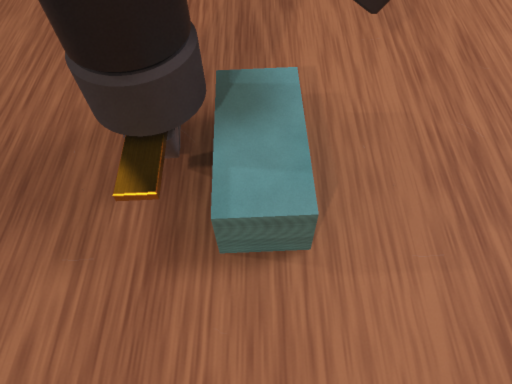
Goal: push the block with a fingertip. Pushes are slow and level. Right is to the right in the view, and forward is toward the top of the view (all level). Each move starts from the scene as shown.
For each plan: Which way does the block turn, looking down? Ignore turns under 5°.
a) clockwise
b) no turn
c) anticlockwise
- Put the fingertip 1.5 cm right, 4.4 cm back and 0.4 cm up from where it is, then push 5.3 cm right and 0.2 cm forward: c
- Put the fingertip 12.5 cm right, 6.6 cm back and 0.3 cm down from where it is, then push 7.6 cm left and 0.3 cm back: a
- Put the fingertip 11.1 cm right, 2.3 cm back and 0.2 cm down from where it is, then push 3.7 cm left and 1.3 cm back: a
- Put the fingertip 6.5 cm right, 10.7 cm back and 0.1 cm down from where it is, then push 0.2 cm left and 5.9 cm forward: b
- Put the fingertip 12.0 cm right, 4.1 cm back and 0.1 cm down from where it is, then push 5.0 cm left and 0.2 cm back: a
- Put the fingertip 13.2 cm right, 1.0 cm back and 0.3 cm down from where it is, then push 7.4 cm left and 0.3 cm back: b
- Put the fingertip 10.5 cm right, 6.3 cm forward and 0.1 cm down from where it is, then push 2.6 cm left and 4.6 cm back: c
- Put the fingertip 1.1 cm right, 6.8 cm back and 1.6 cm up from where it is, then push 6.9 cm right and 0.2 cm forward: c
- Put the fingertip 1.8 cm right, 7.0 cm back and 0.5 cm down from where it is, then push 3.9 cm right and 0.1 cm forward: c
